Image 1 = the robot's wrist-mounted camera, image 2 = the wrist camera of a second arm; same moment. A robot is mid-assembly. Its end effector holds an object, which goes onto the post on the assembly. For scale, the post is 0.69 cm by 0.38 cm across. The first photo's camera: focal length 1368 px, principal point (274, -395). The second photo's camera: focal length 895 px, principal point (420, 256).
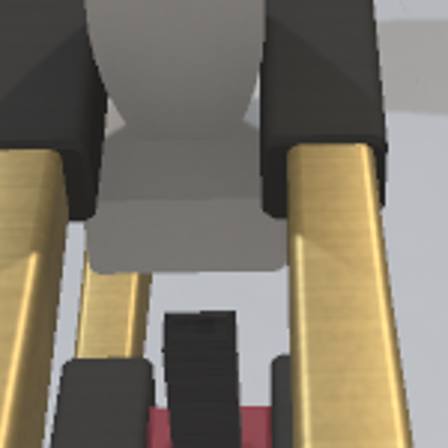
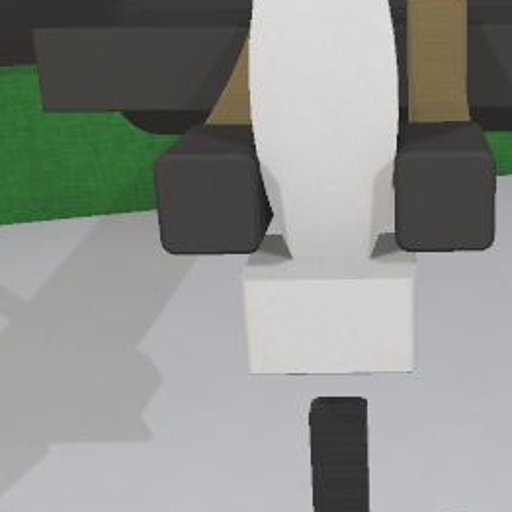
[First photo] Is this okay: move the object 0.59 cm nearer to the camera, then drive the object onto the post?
Yes. It's already straight, so go ahead.

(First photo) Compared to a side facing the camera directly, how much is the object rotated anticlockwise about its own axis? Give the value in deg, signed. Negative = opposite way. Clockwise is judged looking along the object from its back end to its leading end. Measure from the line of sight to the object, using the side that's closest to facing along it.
-6
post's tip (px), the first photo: (198, 324)
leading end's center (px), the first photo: (190, 201)
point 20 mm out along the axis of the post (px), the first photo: (188, 191)
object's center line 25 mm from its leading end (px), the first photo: (178, 16)
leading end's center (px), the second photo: (336, 345)
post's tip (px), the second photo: (338, 400)
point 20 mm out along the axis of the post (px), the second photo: (332, 244)
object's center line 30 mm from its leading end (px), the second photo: (325, 73)
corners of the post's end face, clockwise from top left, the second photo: (318, 396), (359, 396), (358, 403), (316, 404)
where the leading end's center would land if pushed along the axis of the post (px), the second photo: (339, 425)
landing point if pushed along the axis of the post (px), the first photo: (195, 266)
